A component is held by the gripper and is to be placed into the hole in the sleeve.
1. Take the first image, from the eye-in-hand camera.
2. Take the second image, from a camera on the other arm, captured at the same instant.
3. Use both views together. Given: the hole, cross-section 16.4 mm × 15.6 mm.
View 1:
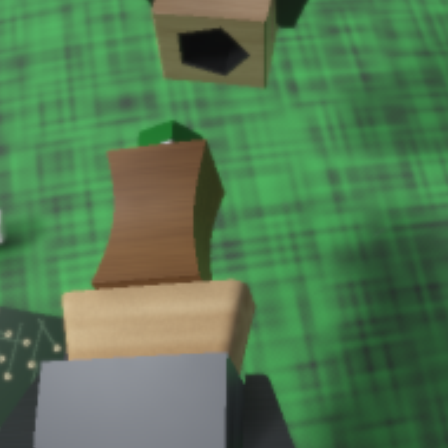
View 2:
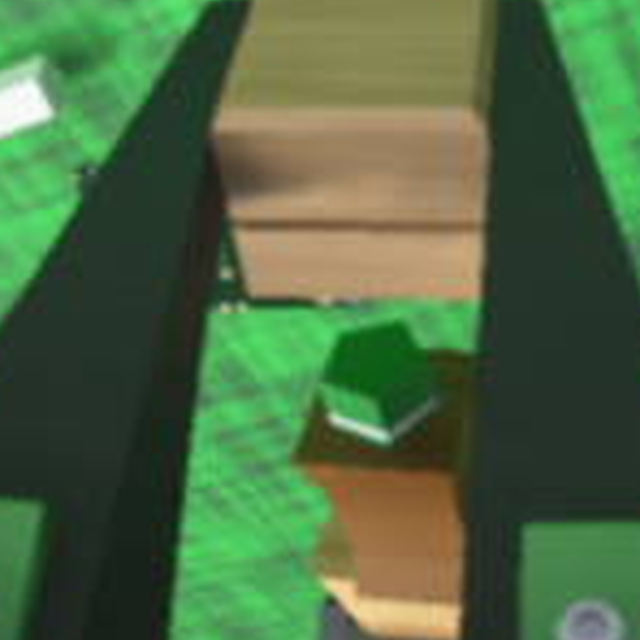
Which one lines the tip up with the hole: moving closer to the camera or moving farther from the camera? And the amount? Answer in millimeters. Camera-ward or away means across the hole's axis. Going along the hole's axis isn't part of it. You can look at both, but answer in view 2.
Closer, 2.2 mm

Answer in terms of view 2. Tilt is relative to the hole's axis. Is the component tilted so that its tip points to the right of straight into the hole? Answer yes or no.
no

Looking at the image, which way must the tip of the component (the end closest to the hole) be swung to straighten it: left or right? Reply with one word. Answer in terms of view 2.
right

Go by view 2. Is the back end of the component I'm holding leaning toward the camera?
Yes.

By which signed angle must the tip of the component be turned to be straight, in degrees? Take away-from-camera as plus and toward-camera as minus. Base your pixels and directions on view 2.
-4°

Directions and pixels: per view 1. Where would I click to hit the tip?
[170, 139]

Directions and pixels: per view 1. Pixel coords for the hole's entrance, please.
[211, 51]

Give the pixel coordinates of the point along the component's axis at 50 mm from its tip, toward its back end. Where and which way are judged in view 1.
[155, 352]

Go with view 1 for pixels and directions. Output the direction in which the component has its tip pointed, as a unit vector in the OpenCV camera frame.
[0.01, -0.95, 0.30]

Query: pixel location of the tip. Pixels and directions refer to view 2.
[371, 358]

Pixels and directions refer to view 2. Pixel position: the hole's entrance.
[385, 216]

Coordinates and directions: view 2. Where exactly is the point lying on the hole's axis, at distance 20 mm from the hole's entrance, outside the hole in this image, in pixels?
[402, 338]

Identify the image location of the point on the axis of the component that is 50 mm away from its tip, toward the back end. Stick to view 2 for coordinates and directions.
[456, 585]

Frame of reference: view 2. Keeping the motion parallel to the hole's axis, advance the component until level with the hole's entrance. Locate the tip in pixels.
[346, 208]

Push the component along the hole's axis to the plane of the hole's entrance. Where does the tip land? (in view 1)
[192, 53]
